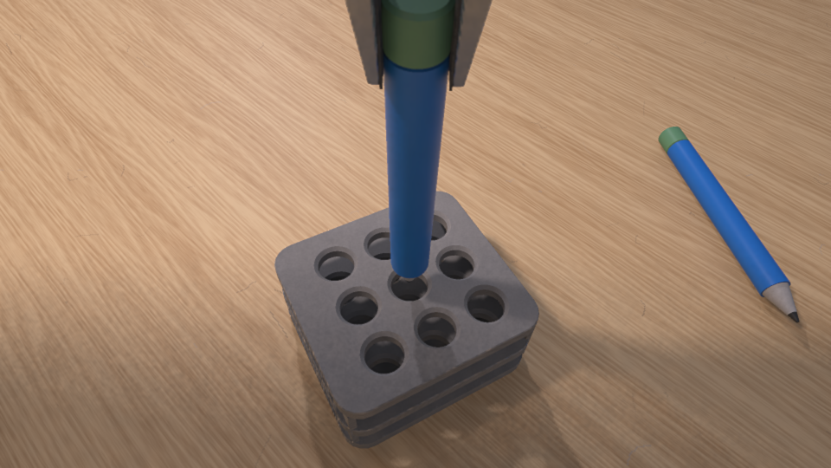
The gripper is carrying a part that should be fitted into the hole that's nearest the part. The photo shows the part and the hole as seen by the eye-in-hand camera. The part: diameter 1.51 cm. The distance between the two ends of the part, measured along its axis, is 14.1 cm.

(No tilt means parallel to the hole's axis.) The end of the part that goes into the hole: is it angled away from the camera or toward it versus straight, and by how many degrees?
Away from the camera, 9°
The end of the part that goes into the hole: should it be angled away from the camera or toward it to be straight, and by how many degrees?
Toward the camera, 9°
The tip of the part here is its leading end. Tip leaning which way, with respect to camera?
Away from the camera.
